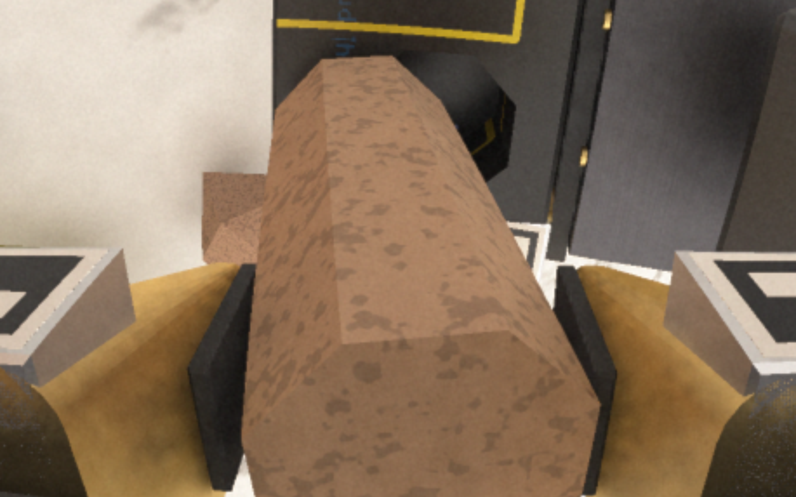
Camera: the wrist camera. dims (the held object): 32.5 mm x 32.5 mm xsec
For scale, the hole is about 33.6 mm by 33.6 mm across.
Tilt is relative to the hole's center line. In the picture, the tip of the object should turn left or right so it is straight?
right
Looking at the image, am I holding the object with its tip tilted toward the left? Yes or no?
Yes
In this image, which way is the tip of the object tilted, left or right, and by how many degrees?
Left, 9 degrees
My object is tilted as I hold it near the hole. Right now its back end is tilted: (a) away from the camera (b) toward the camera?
b
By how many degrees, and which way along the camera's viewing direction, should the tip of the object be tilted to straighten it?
2° toward the camera
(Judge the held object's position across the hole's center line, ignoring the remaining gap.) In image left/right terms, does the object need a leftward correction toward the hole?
No
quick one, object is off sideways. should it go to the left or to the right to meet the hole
to the right
